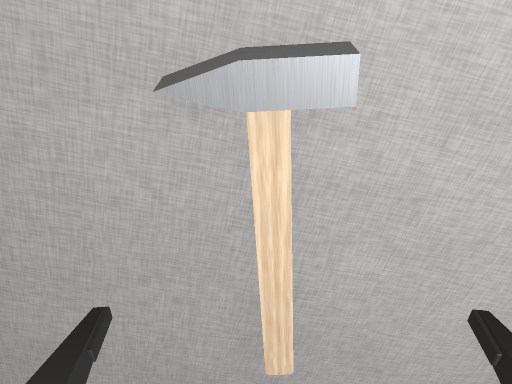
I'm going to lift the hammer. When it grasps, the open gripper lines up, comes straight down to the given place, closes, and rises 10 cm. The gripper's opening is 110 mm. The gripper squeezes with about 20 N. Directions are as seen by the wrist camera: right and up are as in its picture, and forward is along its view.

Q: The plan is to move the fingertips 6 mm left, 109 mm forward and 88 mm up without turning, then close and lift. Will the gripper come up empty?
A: No.

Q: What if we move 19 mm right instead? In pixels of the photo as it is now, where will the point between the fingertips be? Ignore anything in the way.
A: [350, 313]

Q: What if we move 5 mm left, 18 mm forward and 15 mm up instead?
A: [271, 254]

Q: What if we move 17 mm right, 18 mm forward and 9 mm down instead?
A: [334, 321]
